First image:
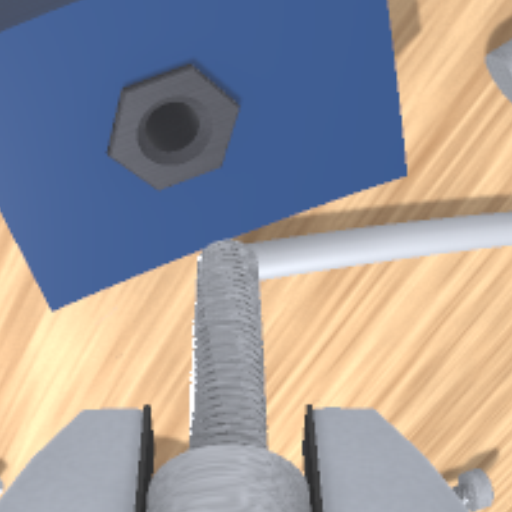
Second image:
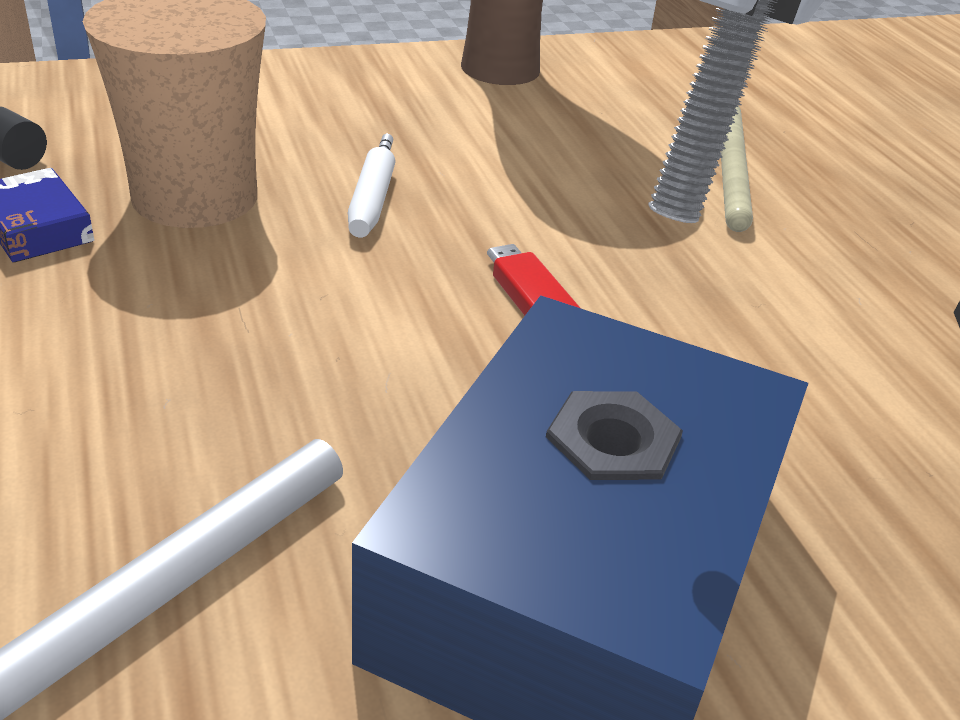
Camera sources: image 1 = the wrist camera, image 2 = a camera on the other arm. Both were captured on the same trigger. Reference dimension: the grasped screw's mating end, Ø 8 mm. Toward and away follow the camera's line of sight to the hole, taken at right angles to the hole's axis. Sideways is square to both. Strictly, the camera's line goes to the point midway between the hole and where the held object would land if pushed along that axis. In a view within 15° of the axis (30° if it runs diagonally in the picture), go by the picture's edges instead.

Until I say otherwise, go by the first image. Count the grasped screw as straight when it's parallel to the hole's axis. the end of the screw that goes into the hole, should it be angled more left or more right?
left
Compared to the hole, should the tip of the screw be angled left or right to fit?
Left.
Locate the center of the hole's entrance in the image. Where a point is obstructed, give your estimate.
(175, 131)
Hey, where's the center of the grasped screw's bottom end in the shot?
(227, 263)
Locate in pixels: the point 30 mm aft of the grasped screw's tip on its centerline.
(228, 437)
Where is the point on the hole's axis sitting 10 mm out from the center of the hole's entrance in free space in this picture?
(191, 156)
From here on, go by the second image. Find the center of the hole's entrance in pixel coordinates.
(615, 429)
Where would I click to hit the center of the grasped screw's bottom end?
(673, 213)
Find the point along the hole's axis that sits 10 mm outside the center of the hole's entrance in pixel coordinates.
(625, 383)
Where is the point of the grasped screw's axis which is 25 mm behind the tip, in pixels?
(733, 43)
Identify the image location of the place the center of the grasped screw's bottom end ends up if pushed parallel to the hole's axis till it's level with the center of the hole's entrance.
(627, 417)
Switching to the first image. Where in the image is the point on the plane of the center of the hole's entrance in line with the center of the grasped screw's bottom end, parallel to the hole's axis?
(152, 135)
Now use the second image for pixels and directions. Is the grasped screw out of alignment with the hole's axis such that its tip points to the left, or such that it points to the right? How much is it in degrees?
left, 7 deg
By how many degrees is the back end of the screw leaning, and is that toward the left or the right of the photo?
7°, toward the right.
